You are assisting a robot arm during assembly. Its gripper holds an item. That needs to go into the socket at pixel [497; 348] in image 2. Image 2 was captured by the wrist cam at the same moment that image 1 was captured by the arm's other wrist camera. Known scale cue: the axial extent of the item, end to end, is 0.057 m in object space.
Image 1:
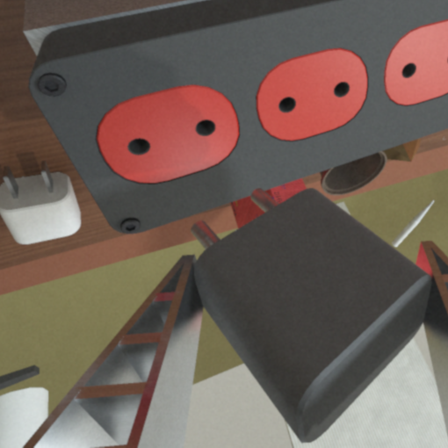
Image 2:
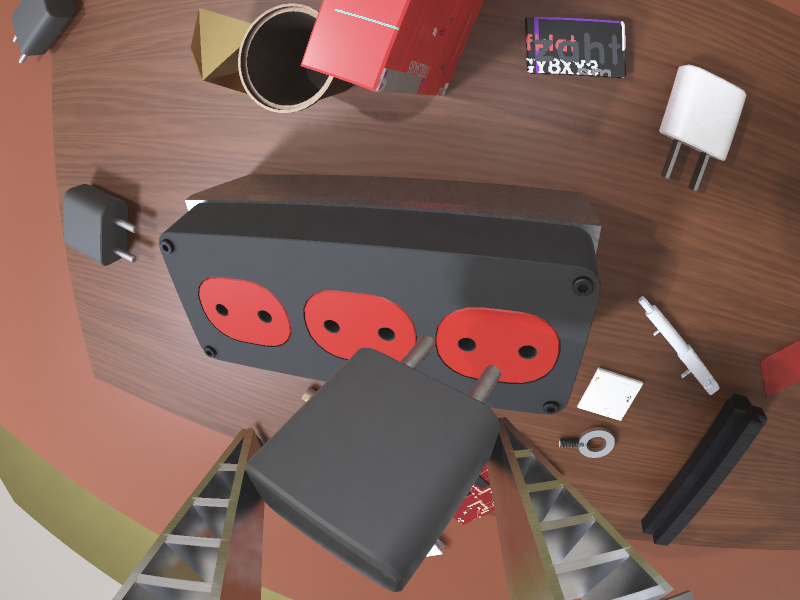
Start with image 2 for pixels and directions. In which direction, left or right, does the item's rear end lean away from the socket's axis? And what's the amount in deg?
left, 19.2 degrees
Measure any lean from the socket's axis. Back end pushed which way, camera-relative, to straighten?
Toward the camera.
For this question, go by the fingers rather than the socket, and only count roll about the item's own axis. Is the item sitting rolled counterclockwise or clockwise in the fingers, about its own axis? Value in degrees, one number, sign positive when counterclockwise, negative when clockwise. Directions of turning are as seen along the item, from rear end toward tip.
1.6
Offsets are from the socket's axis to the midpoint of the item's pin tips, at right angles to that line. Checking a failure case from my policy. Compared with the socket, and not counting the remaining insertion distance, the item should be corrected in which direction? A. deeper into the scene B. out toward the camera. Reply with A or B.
A
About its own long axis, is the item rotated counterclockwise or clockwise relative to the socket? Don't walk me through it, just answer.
clockwise
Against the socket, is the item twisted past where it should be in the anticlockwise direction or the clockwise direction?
clockwise
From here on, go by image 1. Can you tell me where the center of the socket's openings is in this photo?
[173, 137]
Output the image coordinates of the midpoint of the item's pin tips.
[228, 209]
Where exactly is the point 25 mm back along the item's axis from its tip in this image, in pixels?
[280, 261]
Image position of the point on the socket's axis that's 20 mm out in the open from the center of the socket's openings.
[181, 179]
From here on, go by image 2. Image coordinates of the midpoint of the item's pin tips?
[461, 355]
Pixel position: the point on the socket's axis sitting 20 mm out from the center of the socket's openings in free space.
[489, 398]
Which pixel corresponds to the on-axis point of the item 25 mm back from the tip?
[407, 424]
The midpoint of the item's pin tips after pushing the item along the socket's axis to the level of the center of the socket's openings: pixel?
[471, 306]
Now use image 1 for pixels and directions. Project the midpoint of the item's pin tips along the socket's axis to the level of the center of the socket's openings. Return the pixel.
[215, 167]
